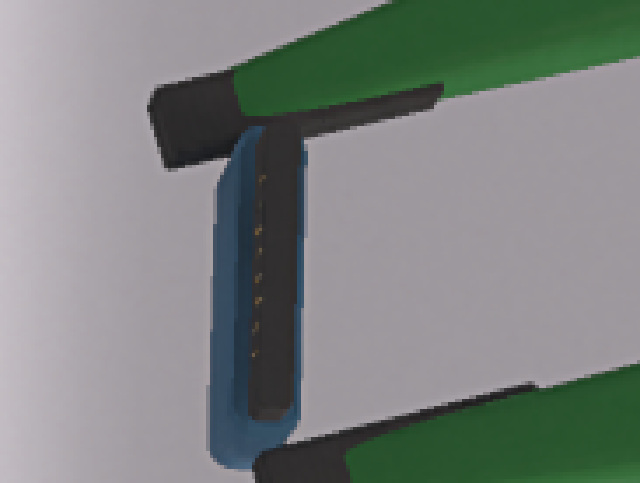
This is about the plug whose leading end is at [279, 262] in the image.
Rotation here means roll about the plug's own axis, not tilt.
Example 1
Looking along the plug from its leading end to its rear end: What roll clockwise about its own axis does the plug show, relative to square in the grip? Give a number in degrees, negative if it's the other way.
18
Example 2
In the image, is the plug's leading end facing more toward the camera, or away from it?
toward
